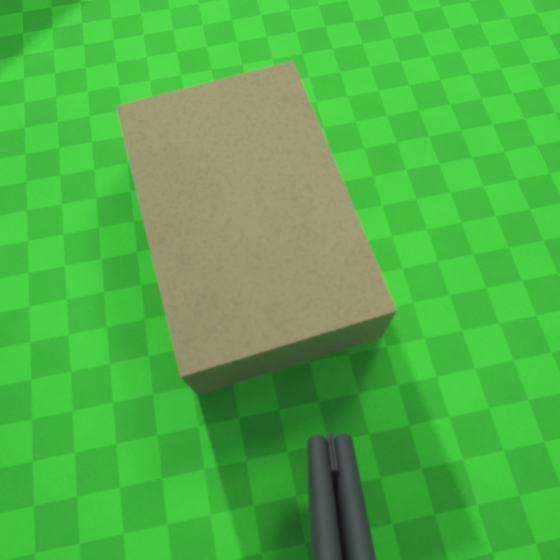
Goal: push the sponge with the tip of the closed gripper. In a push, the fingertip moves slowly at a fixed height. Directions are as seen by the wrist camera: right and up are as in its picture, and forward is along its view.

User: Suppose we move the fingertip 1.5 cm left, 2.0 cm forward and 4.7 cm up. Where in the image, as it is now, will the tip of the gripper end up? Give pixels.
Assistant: [276, 295]

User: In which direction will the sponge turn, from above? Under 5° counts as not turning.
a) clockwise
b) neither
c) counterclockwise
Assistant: b
